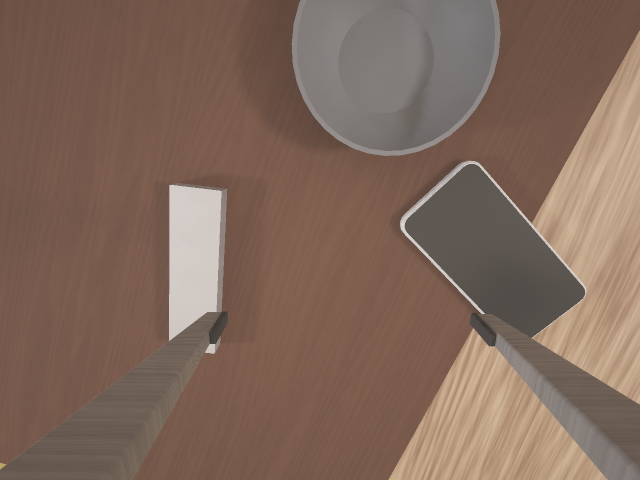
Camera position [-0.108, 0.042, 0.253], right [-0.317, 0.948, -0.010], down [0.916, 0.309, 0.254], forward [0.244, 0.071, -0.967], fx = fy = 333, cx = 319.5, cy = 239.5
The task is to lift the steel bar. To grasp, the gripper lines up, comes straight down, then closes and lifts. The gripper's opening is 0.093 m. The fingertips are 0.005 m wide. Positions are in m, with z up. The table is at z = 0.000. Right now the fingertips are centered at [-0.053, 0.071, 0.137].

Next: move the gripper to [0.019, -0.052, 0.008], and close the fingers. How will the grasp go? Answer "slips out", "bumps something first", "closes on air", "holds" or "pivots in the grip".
bumps something first

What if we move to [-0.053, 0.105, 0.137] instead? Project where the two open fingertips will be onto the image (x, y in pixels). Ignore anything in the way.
[310, 341] and [548, 343]

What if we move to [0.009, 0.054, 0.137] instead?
[153, 429] and [370, 431]

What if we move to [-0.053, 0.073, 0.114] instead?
[245, 294] and [452, 295]

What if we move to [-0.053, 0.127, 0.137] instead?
[364, 357] and [599, 359]

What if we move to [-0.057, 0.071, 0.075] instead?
[260, 258] and [426, 259]

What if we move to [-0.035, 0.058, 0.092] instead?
[218, 298] and [396, 299]

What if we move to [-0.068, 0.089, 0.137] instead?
[284, 296] and [531, 298]

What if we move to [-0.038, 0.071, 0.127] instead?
[225, 335] and [446, 337]
